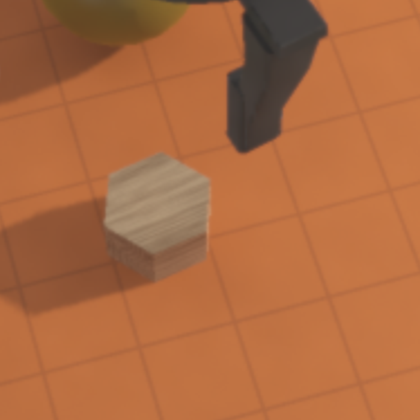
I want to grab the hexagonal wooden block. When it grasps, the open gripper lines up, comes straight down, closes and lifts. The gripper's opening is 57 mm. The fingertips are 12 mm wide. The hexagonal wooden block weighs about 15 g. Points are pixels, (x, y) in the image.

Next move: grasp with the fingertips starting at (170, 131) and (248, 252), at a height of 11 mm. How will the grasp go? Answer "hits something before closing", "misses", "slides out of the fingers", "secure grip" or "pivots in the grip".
slides out of the fingers
